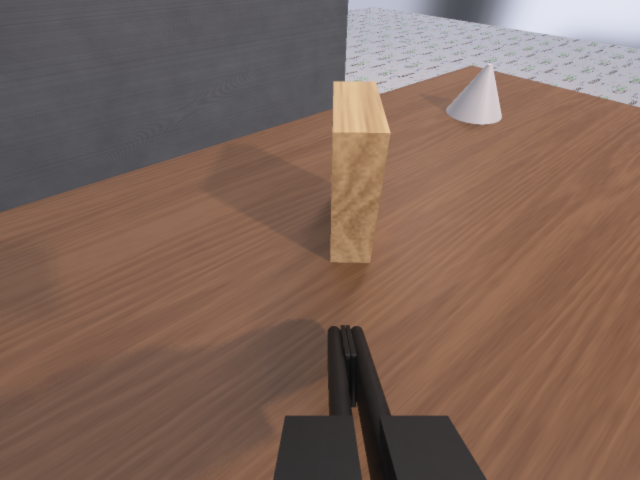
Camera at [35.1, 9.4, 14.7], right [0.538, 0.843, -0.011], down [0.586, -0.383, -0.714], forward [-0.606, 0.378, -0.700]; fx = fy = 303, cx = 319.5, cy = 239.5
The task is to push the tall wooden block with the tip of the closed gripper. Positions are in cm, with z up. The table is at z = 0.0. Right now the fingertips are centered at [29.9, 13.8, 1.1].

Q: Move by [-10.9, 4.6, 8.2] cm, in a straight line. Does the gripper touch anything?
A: Yes.

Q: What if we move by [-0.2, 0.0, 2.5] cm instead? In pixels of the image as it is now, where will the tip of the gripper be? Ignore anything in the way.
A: [344, 313]
